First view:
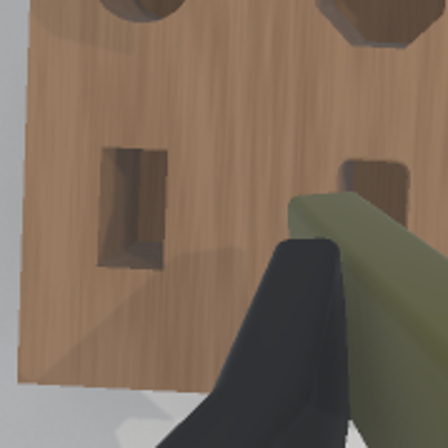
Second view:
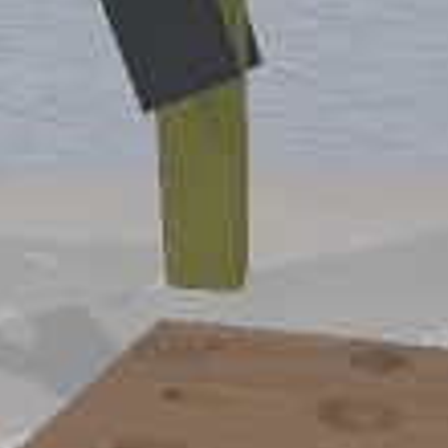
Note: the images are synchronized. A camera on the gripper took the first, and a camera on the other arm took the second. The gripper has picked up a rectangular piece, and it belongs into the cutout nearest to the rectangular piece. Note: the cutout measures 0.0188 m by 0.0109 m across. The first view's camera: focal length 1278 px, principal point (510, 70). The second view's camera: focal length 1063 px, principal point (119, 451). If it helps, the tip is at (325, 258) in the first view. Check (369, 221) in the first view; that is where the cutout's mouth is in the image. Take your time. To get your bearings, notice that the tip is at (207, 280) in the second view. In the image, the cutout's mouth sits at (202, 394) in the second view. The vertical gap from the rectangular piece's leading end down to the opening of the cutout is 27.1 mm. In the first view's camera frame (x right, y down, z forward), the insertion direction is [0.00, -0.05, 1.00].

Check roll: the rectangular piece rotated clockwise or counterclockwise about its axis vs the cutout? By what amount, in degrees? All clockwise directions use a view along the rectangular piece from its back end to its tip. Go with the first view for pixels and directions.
counterclockwise, 5°
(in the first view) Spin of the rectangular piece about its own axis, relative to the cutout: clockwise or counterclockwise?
counterclockwise
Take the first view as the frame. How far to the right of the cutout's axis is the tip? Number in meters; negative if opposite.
-0.0029
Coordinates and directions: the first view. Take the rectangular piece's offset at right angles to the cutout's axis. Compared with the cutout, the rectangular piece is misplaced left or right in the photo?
Left
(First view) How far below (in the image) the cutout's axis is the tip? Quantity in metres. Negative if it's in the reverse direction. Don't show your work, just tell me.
+0.0002
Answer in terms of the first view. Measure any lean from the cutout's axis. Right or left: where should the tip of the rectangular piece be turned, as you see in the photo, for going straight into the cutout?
right
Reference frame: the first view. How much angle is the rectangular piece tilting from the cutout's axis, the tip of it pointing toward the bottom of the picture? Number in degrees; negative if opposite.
+1
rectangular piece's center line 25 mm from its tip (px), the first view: (359, 296)
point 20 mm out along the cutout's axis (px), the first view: (353, 246)
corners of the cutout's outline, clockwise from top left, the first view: (337, 159), (407, 163), (401, 283), (331, 279)
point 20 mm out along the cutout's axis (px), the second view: (204, 314)
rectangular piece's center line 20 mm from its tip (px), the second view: (204, 202)
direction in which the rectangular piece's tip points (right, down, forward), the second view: [0.08, 0.75, 0.66]
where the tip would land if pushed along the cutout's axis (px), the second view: (204, 390)
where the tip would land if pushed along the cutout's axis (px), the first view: (351, 223)
